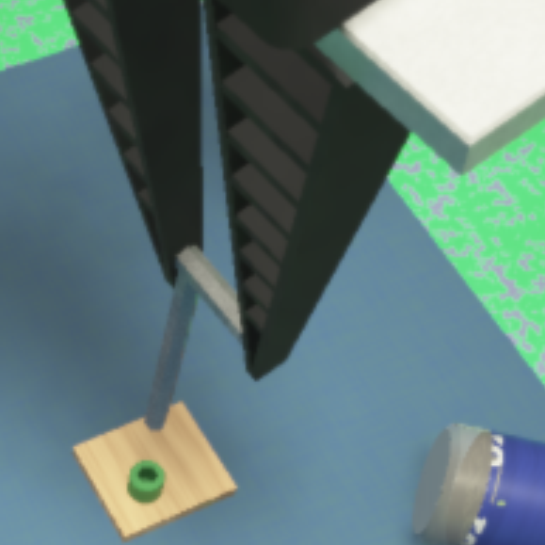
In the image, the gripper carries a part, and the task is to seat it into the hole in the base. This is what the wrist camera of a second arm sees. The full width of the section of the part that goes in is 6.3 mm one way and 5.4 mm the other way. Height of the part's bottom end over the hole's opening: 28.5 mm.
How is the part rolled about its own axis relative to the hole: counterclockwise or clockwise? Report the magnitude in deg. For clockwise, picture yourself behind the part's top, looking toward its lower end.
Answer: Can't tell exactly from this view: probably between 13° clockwise and 24° counterclockwise. I'd look again from closer, or from another side.
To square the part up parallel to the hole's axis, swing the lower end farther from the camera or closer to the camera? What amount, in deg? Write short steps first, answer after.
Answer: Lower end at (154, 422)
50 mm back along its center line: (181, 316)
If it were straight, that would be at (176, 310)
The difference has a component of 4.8 px closer to the camera
At about 3.38 px/mm, that's 4.8 / 3.38 = 1.4 mm
Its top leans asin(1.4 / 50) = 2° that way, so its lower end points farther from the camera
=> 2° closer
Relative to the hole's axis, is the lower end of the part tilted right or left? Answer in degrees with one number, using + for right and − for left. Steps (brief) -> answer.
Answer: Lower end at (154, 422)
50 mm back along its center line: (181, 316)
If it were straight, that would be at (176, 310)
The difference has a component of 5.1 px right
At about 4.19 px/mm, that's 5.1 / 4.19 = 1.2 mm
Its top leans asin(1.2 / 50) = 1° that way, so its lower end points left
=> -1
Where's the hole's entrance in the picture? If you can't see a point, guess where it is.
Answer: (147, 475)
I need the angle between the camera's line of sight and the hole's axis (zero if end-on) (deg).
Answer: 30
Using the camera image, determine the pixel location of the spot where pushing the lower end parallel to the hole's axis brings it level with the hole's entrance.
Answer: (144, 472)
